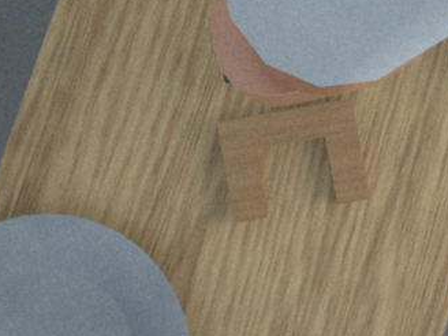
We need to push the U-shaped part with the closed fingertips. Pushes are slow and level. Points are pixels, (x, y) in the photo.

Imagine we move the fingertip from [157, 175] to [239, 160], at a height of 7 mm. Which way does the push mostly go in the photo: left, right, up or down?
right

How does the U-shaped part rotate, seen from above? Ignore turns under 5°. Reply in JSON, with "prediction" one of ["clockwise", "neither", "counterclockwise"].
{"prediction": "neither"}
